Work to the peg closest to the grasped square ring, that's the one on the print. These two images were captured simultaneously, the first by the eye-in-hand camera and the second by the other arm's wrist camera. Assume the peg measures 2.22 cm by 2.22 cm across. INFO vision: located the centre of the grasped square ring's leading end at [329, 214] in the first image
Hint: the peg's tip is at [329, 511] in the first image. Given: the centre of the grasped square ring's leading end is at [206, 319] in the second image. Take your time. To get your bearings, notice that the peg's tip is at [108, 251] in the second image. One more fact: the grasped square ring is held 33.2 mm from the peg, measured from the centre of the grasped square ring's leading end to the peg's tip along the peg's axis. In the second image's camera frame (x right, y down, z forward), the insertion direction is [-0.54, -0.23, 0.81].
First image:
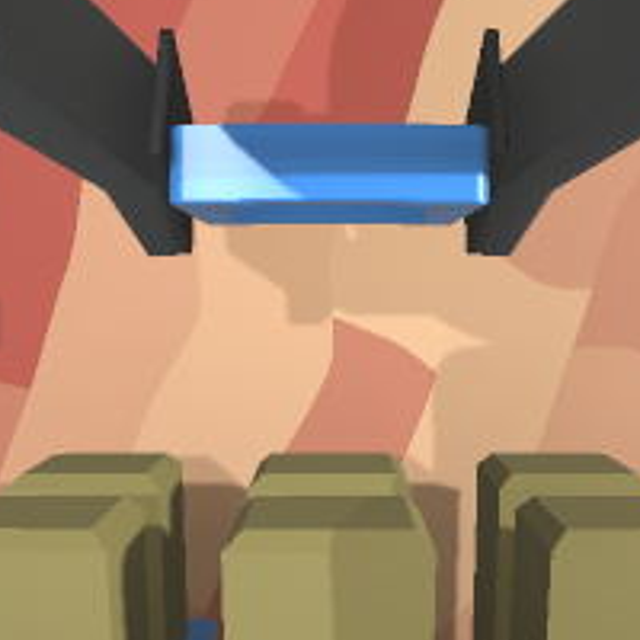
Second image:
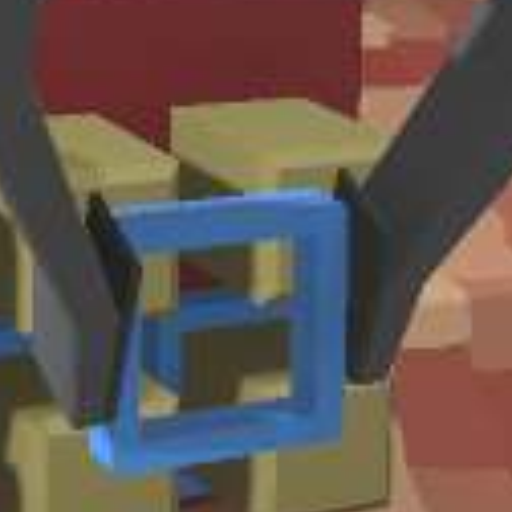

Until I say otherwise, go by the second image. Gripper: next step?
It's lined up and straight, so slide it straight on.
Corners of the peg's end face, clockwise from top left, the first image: [254, 496], [404, 496], [415, 529], [241, 529]
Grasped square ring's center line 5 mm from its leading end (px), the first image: [329, 169]
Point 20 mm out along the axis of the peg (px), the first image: [329, 333]
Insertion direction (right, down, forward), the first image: [0.00, 0.98, 0.19]
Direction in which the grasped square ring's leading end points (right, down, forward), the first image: [0.00, 0.98, 0.19]
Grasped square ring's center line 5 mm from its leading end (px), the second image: [222, 331]
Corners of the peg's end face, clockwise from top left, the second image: [42, 191], [171, 179], [171, 307], [44, 323]
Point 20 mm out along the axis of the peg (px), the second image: [165, 289]
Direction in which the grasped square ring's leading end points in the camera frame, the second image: [-0.54, -0.23, 0.81]
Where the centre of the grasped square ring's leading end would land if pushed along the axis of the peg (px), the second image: [108, 253]
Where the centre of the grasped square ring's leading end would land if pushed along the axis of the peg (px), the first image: [329, 511]
